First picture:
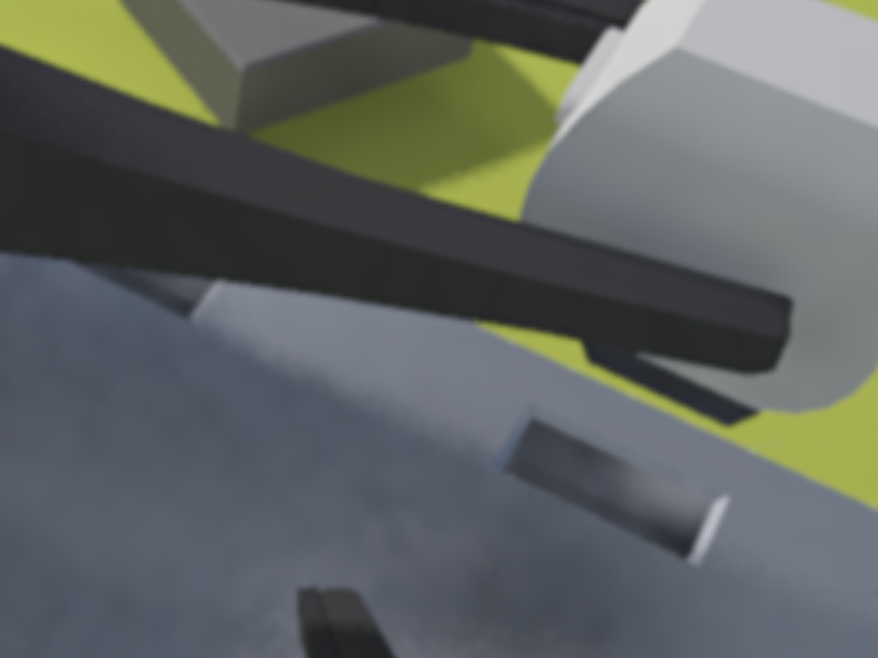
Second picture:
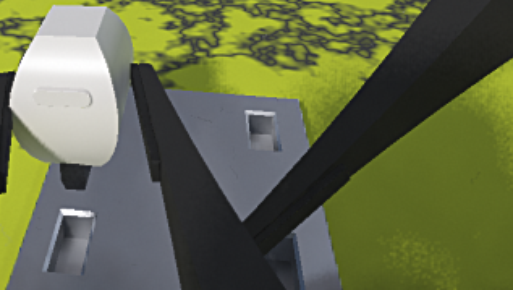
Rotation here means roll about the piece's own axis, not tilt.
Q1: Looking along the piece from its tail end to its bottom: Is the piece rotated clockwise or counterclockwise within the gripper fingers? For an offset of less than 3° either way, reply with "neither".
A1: Clockwise

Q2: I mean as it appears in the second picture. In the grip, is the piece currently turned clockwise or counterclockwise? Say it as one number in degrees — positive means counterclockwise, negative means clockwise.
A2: -13

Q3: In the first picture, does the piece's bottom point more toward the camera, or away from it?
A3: Away
